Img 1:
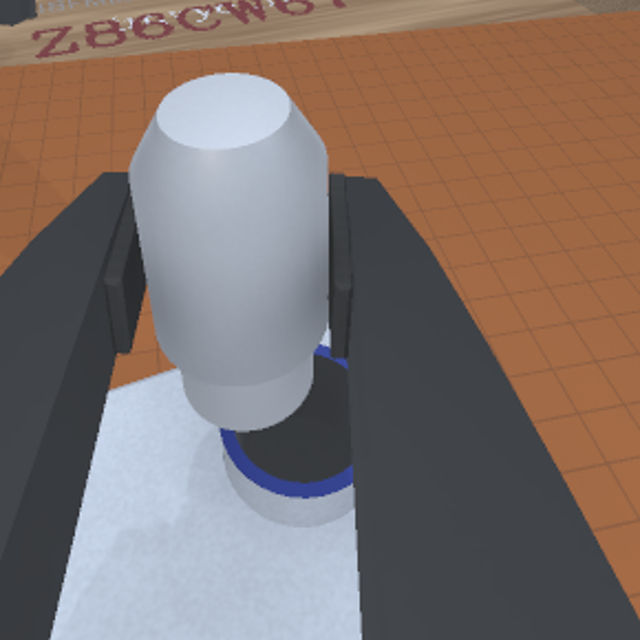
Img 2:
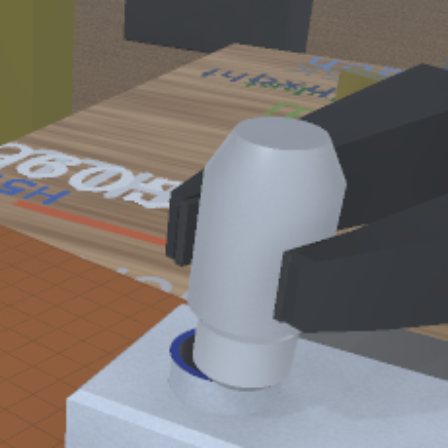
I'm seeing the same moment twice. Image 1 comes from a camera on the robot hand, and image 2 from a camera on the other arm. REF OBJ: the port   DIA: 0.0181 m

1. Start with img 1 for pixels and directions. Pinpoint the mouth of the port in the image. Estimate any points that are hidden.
(301, 412)

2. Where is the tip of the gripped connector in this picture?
(249, 381)

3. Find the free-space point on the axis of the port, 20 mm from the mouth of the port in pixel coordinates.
(305, 304)

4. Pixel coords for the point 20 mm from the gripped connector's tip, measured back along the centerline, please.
(239, 273)

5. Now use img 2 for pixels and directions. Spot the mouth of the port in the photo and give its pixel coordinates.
(227, 353)

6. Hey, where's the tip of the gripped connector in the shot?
(239, 372)

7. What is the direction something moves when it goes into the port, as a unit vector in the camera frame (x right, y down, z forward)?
[0.00, 0.84, 0.54]

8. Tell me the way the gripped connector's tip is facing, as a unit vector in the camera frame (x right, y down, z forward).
[-0.02, 0.81, 0.58]

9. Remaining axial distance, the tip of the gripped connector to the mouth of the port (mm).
0.8 mm

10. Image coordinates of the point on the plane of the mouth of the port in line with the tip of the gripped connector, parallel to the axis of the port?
(239, 376)

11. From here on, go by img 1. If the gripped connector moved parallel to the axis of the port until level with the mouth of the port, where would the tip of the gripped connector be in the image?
(249, 385)

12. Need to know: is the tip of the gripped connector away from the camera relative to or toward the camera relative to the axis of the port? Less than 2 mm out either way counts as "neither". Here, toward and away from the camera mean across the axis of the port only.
away

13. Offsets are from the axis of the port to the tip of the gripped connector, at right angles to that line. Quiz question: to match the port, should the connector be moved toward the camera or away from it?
Toward it

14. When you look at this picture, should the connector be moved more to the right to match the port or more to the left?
right

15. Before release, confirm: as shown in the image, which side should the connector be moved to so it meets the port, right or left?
Right

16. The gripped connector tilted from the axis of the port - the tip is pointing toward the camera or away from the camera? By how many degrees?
0°

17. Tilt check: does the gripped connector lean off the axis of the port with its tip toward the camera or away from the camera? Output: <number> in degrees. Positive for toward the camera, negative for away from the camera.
0

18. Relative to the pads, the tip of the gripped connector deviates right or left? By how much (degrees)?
3° right

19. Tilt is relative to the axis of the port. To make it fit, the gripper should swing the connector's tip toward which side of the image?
Left

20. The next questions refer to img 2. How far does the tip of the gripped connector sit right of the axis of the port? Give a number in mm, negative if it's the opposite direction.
2.5

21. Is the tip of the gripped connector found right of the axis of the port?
yes

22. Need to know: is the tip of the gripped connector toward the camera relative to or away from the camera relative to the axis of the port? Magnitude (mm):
7.5 mm toward

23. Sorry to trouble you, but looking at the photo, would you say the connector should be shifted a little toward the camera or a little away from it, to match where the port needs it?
away
